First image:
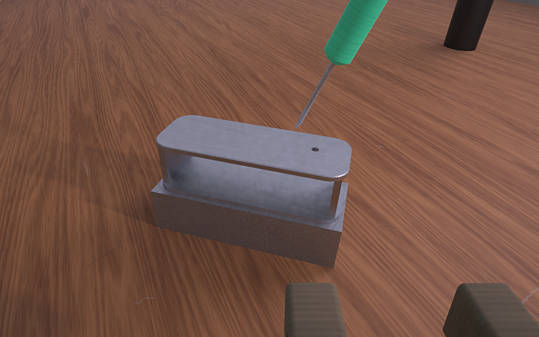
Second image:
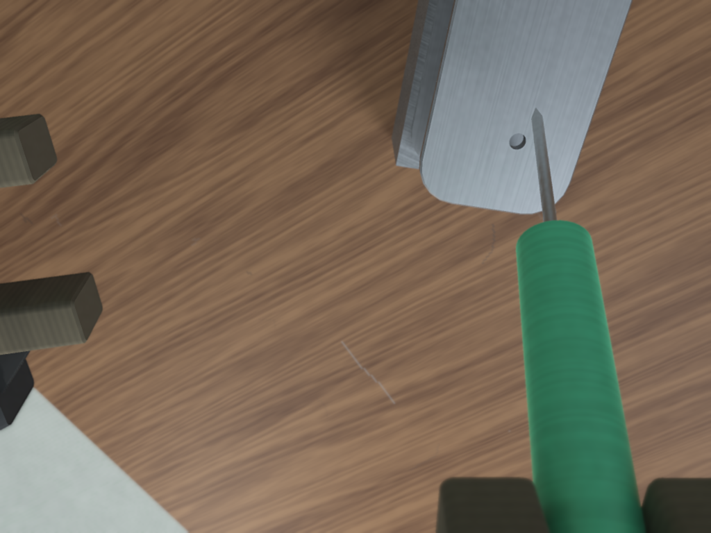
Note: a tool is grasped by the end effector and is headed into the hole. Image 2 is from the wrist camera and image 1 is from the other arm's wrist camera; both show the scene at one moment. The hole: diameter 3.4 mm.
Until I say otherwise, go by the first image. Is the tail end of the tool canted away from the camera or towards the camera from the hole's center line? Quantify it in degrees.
6 deg towards
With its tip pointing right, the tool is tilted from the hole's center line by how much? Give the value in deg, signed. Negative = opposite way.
-21
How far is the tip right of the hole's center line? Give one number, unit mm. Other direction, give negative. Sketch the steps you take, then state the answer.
Tip at [296, 128], hole at [315, 149]
Gap along the axis ≈ 9.4 mm
Pushed straight in, it lands at [294, 147]
Its miss has a component of 20.9 px left
Scale that way ≈ 2.33 px/mm
Offset = 20.9 / 2.33 = 9.0 mm
Answer: -9.0
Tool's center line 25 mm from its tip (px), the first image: [324, 77]
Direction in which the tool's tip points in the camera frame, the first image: [-0.37, 0.67, 0.64]
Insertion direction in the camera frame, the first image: [-0.04, 0.82, 0.57]
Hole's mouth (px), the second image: [517, 141]
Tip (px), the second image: [535, 108]
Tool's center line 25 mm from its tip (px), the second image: [547, 202]
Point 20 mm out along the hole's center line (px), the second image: [543, 175]
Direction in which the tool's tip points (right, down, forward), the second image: [0.11, -0.74, 0.66]
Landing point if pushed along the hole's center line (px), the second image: [523, 96]
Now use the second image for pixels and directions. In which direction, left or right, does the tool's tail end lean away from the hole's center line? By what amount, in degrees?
6 deg left
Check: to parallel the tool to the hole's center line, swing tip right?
No
